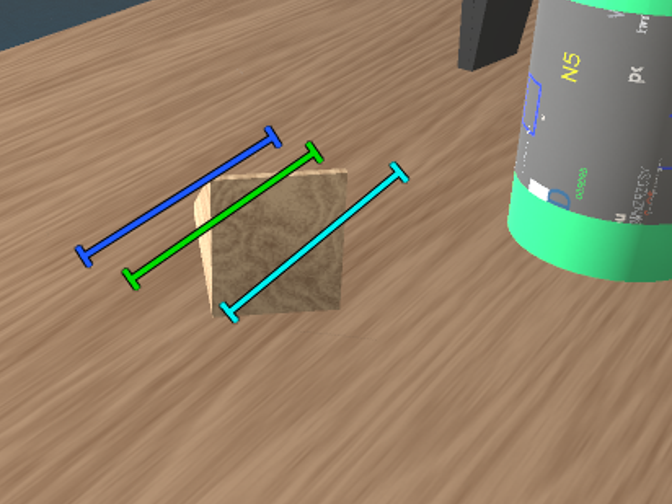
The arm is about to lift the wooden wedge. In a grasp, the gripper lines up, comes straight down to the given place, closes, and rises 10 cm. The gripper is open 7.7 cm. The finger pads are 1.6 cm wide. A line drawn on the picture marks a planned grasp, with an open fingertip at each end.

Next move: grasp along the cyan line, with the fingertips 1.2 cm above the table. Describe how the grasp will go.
It slips out as the fingers close.
